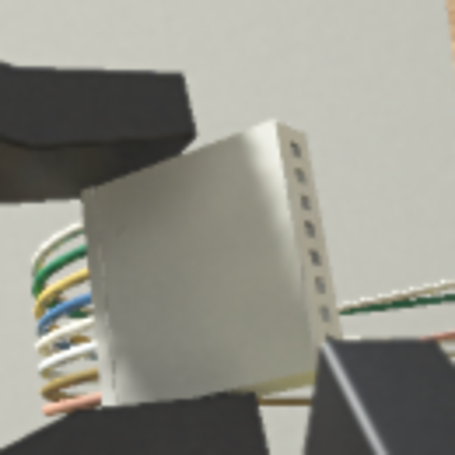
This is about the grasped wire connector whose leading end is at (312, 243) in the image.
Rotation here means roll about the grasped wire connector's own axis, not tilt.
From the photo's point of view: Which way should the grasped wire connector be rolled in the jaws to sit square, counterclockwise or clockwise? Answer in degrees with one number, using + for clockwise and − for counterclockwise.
-7
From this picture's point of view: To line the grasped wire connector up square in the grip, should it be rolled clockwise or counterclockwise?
Counterclockwise
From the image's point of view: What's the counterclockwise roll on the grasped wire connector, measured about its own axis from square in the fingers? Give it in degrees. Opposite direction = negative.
-7
